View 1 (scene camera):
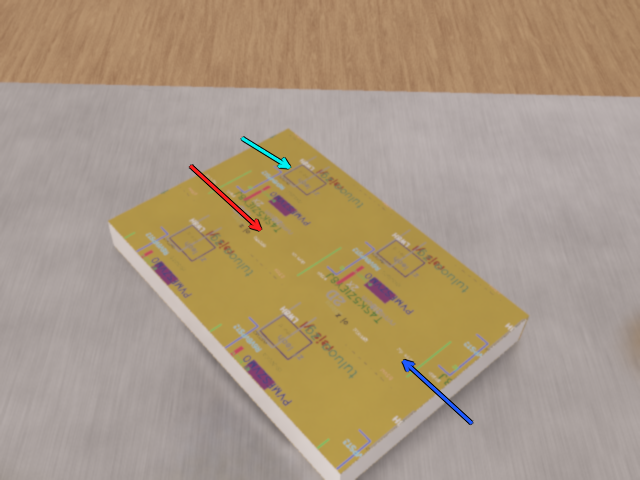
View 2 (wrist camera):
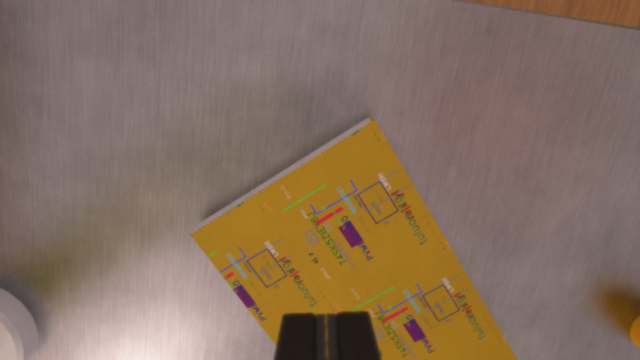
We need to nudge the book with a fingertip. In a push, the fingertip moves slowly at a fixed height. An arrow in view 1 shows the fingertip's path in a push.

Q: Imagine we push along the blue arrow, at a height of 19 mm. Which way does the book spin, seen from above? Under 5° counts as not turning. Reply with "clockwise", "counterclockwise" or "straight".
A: straight
